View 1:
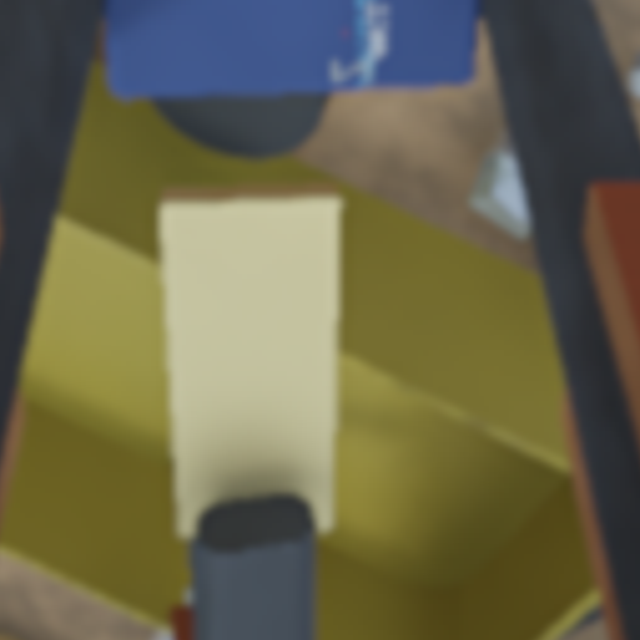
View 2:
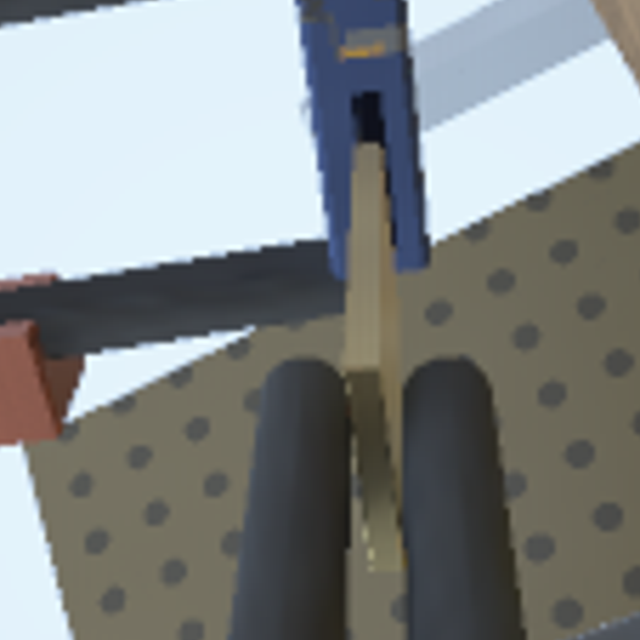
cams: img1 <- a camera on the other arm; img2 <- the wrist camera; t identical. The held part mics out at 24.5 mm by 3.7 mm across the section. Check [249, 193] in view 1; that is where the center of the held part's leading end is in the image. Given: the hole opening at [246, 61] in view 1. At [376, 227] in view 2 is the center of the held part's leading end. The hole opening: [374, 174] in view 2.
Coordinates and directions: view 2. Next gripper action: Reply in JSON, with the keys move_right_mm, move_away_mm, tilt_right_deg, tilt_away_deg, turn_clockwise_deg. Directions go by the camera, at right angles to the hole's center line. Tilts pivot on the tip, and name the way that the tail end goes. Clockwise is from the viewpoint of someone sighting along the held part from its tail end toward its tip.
{"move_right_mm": -0.3, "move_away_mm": 0.1, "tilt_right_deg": 0, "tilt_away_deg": 0, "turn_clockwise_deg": 0}
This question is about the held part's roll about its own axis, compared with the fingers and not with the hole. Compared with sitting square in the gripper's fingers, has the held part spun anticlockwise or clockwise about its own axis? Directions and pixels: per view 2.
anticlockwise
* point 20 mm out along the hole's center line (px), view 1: [248, 183]
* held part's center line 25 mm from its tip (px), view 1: [252, 328]
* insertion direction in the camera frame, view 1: [0.00, -0.87, -0.50]
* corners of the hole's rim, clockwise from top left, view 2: [349, 94], [380, 90], [398, 250], [369, 253]
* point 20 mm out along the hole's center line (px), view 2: [374, 223]
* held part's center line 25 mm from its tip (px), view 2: [376, 301]
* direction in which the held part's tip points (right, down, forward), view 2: [0.02, -0.51, 0.86]
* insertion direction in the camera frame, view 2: [0.02, -0.51, 0.86]
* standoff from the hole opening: 22 mm
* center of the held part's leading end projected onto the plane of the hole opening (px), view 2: [376, 173]
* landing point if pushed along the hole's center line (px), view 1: [247, 60]
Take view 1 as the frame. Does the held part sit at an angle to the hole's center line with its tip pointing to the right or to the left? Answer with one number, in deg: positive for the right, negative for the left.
0
